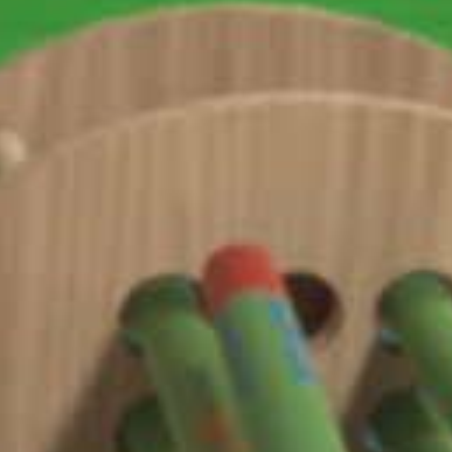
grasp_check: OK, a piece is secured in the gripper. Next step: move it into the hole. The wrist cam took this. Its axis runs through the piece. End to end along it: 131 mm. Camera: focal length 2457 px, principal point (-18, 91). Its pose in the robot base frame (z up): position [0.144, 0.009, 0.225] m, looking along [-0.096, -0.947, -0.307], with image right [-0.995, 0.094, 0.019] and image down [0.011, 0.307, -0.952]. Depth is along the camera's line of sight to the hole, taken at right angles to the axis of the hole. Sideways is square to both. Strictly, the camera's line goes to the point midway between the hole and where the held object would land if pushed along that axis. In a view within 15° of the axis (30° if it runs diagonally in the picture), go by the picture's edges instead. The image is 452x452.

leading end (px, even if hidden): (237, 275)
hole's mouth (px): (294, 316)
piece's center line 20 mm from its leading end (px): (264, 355)
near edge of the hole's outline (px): (273, 277)
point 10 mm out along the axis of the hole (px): (314, 353)
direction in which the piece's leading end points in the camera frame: [-0.02, -0.30, 0.95]
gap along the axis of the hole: 18 mm
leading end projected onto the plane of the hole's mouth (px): (205, 211)

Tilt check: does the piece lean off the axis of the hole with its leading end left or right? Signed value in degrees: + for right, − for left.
3

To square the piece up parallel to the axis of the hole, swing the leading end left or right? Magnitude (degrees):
3° left

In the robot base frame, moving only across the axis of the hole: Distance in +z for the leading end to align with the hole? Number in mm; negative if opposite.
-12

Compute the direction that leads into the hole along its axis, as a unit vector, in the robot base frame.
[0.00, -1.00, 0.00]

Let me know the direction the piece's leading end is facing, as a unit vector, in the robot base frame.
[-0.07, -1.00, -0.01]

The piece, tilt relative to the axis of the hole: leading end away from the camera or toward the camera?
away

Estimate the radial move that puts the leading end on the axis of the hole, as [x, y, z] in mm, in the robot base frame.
[-10.4, 0.0, -12.4]

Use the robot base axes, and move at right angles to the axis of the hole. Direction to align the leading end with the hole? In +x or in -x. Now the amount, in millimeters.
10 mm -x

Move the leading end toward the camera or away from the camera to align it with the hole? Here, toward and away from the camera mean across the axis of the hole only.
away

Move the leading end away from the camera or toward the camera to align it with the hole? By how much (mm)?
16 mm away
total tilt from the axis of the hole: 4°
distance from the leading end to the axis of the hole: 16 mm
